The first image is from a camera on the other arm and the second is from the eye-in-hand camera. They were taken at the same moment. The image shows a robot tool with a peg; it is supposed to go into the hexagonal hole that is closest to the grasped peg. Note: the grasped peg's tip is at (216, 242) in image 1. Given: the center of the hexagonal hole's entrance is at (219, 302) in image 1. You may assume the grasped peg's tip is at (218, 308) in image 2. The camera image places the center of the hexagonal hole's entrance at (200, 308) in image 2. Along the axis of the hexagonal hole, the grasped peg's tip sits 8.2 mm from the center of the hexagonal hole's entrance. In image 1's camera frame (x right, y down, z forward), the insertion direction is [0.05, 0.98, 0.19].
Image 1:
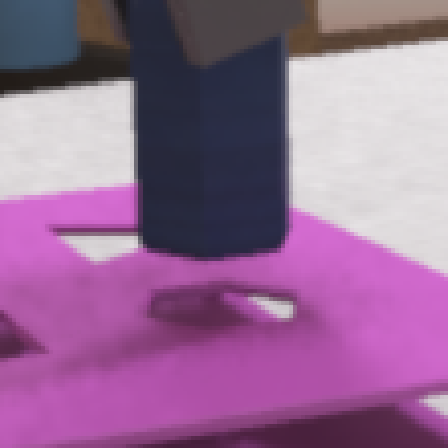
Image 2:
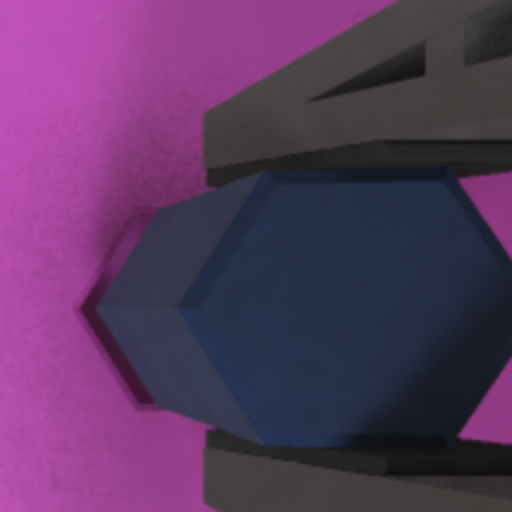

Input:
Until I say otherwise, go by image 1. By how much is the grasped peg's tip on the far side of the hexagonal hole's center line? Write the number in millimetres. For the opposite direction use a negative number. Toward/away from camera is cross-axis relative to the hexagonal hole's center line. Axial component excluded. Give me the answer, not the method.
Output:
0
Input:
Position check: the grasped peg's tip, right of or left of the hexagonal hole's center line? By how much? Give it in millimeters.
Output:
0 mm
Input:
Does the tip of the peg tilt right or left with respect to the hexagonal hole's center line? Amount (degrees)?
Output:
0°
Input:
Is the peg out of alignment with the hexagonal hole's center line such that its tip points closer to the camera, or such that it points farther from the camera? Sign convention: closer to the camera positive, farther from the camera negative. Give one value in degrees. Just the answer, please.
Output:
0
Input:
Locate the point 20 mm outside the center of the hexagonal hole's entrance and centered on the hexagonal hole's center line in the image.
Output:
(214, 155)
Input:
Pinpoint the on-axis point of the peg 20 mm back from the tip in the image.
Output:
(211, 93)
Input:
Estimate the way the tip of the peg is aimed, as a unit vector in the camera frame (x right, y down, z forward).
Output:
[0.05, 0.98, 0.19]
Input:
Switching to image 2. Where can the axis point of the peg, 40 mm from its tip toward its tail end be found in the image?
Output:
(331, 308)
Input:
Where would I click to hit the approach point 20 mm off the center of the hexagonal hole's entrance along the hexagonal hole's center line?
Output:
(243, 308)
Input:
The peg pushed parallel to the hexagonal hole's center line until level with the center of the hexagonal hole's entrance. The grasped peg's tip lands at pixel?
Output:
(202, 308)
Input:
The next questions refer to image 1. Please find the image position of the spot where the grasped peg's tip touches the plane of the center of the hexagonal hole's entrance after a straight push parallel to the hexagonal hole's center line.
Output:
(218, 303)
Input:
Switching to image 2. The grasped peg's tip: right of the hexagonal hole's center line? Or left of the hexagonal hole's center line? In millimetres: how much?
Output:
0 mm
